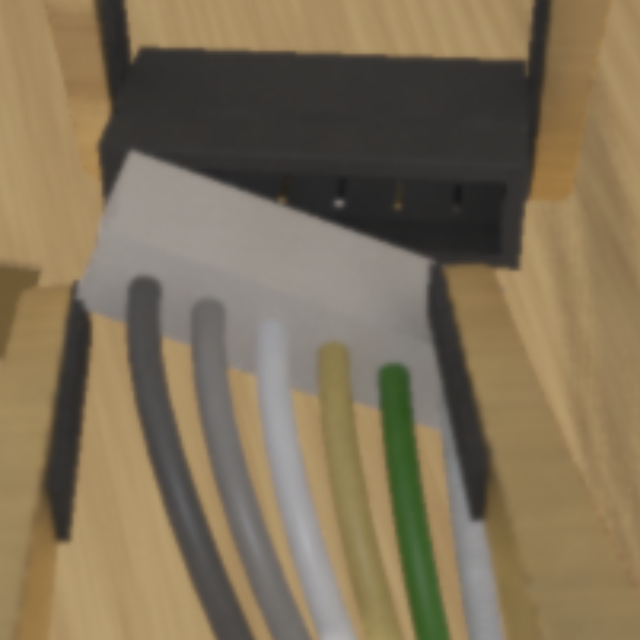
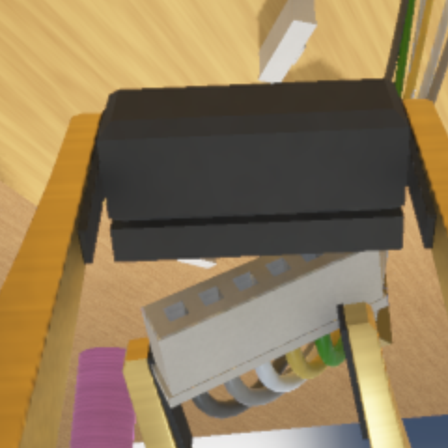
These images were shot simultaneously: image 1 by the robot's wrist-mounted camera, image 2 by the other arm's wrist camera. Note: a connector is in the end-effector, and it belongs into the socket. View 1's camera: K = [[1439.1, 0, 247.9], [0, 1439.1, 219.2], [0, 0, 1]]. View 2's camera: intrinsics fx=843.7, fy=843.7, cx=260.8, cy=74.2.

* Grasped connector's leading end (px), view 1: (304, 251)
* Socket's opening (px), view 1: (309, 209)
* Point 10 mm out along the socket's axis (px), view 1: (298, 267)
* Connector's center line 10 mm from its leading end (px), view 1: (302, 314)
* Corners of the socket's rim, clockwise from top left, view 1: (117, 164), (506, 182), (500, 255), (124, 235)
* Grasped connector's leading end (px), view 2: (261, 273)
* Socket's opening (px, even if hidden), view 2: (257, 230)
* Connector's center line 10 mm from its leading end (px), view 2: (269, 319)
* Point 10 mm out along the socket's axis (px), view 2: (259, 279)
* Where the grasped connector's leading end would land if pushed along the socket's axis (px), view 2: (260, 233)
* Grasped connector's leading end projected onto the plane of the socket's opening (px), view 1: (312, 204)
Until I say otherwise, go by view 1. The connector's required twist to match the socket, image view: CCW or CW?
CCW
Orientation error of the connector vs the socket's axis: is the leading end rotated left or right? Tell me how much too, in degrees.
Left, 5°
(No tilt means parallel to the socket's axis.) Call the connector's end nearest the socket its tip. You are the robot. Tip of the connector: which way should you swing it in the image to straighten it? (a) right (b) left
a
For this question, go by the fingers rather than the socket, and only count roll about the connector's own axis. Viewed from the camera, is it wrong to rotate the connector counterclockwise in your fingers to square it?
No
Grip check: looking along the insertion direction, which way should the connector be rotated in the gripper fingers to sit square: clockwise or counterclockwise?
Counterclockwise
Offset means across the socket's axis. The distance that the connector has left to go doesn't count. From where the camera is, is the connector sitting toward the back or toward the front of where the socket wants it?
front
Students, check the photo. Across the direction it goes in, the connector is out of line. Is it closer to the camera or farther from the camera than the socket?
Closer
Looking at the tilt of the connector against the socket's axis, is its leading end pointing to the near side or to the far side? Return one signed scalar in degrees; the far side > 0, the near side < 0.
1
